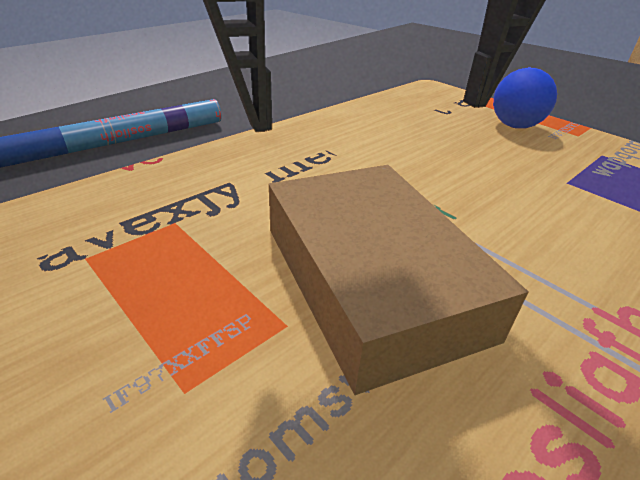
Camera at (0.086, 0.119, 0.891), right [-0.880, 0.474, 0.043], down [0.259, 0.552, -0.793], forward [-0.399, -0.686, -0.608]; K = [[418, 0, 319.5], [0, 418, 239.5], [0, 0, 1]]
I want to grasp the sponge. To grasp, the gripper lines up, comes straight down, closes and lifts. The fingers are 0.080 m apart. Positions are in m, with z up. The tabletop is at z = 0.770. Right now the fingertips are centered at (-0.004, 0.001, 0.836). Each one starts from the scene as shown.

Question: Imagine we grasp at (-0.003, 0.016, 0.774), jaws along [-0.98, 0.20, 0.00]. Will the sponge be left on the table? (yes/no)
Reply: no

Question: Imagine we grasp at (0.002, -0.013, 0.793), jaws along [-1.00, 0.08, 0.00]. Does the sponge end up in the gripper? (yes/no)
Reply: yes

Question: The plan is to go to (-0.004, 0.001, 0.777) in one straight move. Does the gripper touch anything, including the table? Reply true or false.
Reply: false
